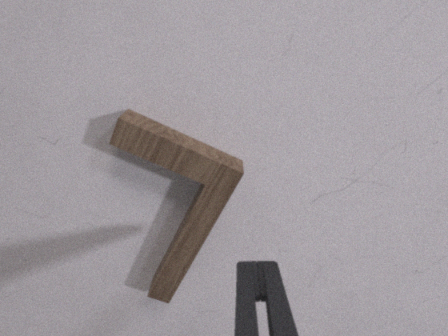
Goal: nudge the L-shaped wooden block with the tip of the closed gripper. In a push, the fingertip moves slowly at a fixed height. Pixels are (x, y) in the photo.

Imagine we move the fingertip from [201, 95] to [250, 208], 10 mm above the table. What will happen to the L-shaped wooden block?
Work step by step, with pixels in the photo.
In the photo, it goes mostly down.
The center of mass is at [184, 207].
The push's line passes right of the center of mass.
Pushing down, right of the center of mass, turns it clockwise.
Answer: It slides, and turns clockwise by about 20° (seen from above).
